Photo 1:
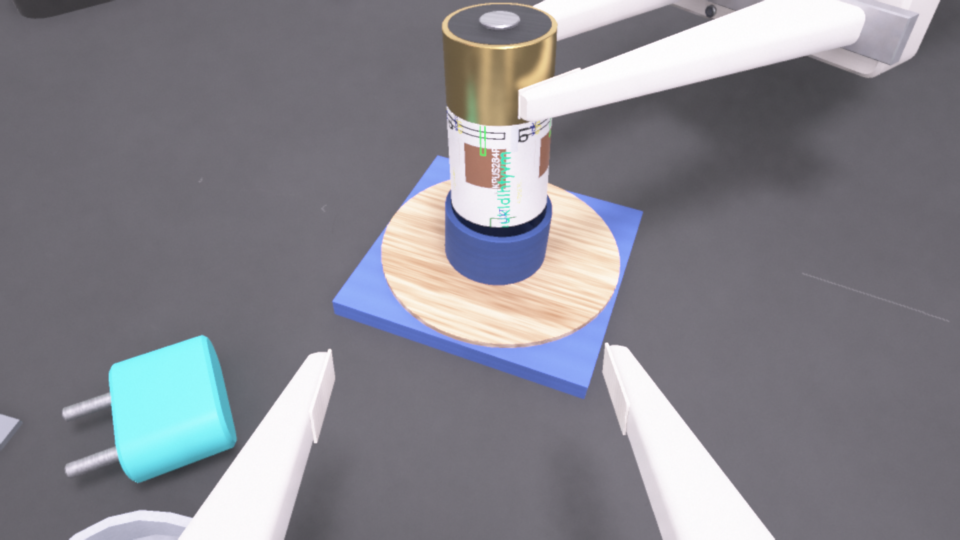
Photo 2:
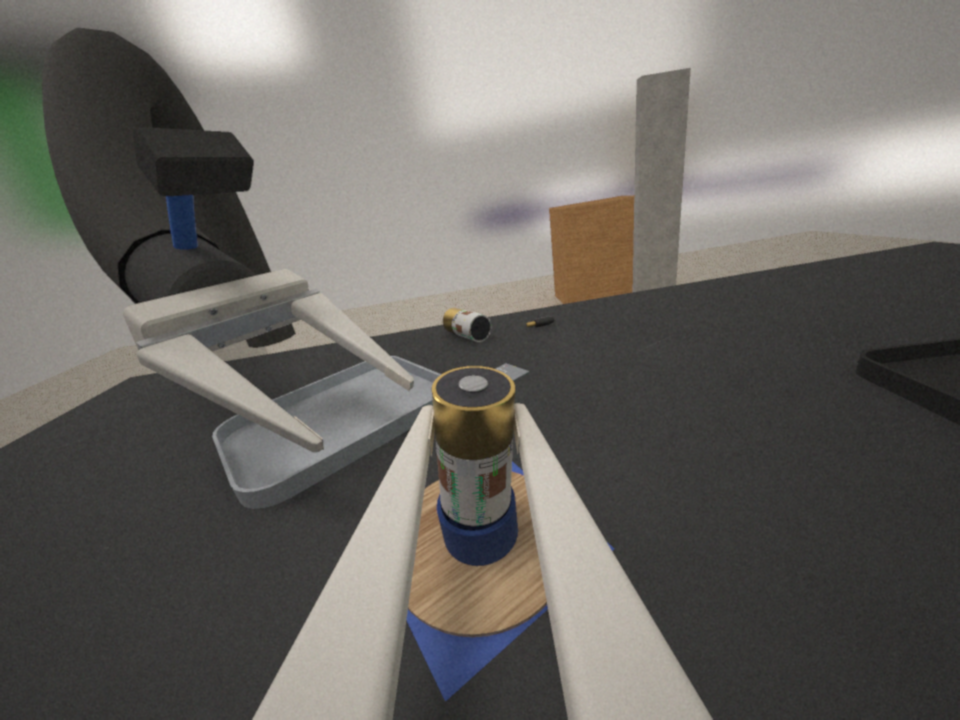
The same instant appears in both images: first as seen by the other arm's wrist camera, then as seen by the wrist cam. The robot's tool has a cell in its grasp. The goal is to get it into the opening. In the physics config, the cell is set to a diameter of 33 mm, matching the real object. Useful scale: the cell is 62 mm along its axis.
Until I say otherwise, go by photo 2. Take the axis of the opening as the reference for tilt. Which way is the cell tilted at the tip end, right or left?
Left

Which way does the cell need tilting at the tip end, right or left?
Right

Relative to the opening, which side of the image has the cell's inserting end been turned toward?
Left
